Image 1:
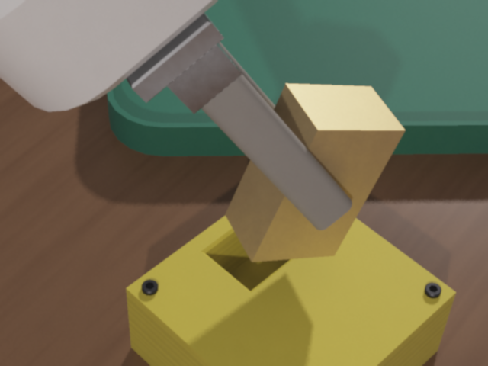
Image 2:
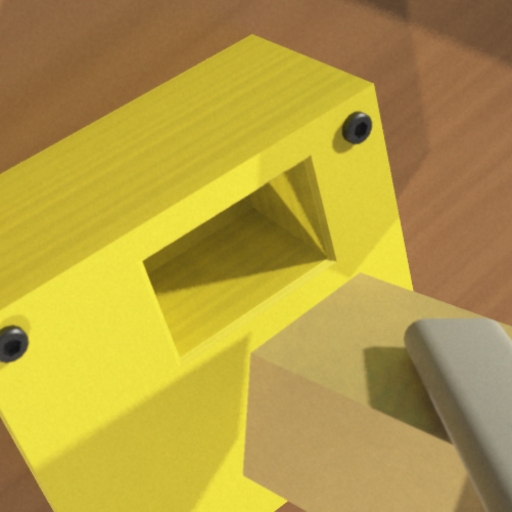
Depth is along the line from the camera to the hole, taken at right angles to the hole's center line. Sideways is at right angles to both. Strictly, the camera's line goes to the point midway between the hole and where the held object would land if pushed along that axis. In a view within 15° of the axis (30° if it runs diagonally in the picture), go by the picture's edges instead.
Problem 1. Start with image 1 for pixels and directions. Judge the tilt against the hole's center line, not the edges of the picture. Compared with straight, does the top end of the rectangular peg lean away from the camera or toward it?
away
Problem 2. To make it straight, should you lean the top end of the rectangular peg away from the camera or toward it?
toward
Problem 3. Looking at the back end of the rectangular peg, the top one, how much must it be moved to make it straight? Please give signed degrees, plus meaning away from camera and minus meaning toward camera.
-11°
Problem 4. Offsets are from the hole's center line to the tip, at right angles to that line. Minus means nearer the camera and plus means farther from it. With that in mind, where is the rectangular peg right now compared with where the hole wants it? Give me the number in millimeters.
-8.9 mm
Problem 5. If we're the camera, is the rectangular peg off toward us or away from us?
toward us
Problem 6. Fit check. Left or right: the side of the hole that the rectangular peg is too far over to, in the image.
Right
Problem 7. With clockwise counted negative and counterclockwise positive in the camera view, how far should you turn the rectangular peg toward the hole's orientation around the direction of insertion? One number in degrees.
+21°
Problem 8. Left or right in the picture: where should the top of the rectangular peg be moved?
Left
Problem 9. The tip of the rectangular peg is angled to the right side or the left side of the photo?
It is angled to the left side.
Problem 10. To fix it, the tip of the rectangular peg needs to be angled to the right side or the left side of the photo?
It needs to be angled to the right side.
